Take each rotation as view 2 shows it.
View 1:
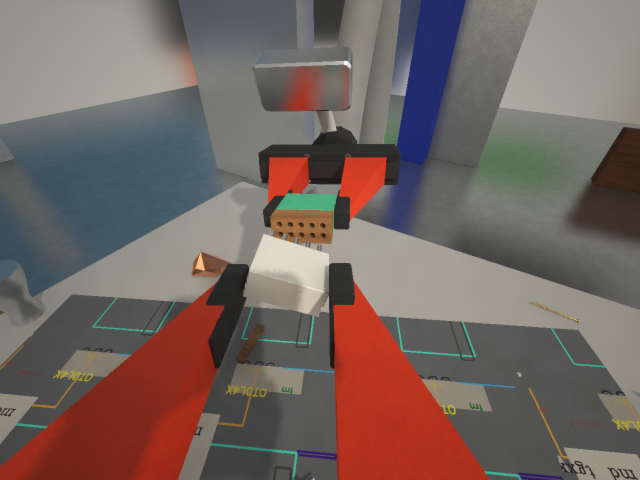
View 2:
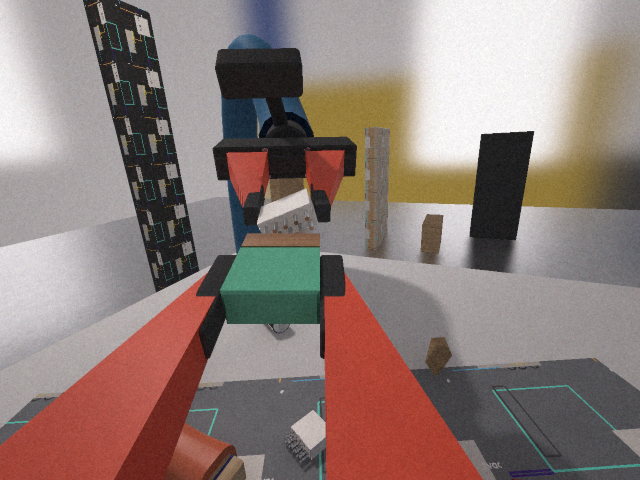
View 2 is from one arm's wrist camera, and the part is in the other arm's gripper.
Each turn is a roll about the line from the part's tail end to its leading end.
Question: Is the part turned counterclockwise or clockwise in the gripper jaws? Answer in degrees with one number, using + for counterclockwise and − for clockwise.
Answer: 21
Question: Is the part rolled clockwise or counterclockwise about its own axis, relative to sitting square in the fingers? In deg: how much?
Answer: Counterclockwise, 21 degrees
